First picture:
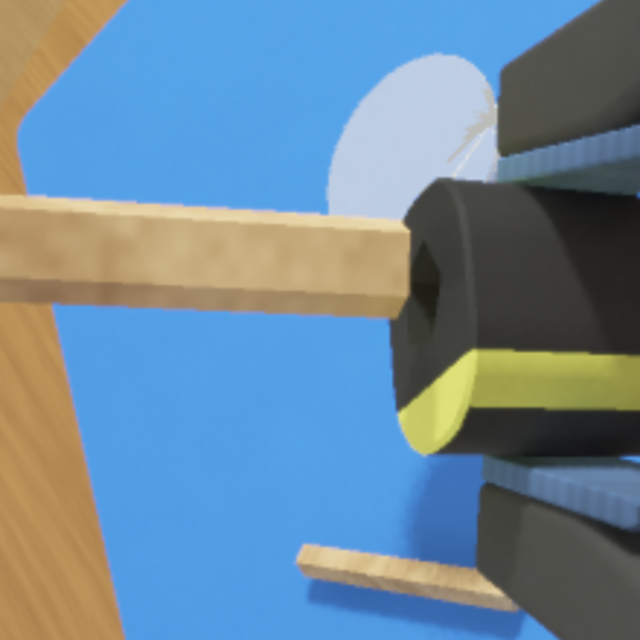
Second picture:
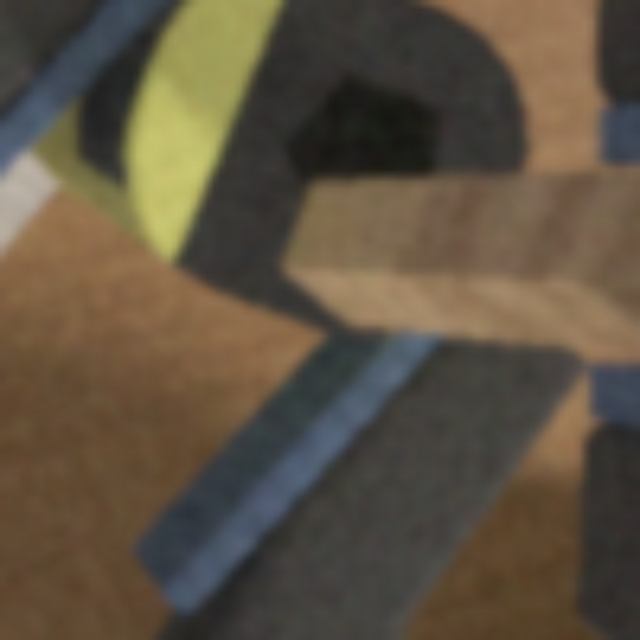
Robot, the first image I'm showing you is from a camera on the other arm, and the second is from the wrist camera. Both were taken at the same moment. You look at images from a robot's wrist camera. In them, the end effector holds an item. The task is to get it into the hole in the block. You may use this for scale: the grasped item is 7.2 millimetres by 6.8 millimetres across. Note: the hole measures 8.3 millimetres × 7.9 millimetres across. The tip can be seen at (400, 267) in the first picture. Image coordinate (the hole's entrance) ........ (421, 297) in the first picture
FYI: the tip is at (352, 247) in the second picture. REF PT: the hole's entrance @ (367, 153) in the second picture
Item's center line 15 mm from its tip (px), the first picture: (183, 256)
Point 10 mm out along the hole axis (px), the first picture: (290, 289)
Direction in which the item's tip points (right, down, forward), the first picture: [0.96, 0.04, 0.28]
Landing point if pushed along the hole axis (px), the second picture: (339, 240)
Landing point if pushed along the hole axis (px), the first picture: (442, 270)
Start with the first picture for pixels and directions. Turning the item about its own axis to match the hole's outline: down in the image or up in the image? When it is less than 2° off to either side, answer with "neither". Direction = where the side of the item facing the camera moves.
Down
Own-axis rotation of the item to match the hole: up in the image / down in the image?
Down
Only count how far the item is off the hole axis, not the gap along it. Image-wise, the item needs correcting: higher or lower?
Lower
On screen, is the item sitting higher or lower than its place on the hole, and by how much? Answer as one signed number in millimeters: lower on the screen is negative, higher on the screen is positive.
+2.0 mm
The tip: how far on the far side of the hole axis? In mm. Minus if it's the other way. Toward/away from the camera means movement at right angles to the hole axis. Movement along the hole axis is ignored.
-4.1
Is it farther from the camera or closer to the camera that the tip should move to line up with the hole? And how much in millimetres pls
4.1 mm farther
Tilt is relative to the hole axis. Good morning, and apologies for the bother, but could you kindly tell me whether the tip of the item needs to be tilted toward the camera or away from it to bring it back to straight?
Away
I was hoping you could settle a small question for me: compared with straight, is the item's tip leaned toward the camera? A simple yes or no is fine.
Yes
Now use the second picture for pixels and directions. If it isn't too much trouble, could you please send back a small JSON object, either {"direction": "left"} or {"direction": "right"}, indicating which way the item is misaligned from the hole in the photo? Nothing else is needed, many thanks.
{"direction": "left"}
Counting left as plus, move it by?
-1.5 mm
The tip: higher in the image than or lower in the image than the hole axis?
Lower
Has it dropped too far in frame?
Yes
